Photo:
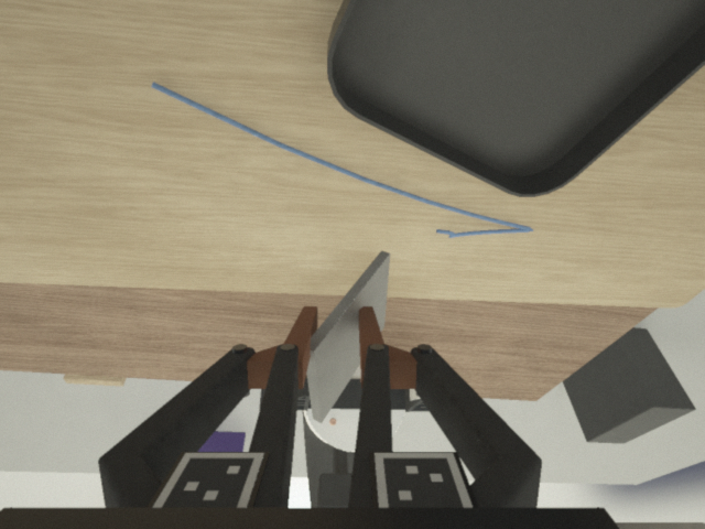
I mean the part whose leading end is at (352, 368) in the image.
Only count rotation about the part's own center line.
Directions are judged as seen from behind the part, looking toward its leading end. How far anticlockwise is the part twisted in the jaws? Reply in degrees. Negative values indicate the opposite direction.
-29
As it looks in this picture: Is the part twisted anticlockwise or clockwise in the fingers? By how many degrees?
clockwise, 29 degrees
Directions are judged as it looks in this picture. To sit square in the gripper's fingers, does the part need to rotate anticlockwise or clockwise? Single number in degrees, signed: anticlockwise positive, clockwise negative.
29
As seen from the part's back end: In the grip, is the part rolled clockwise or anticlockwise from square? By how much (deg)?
clockwise, 29 degrees
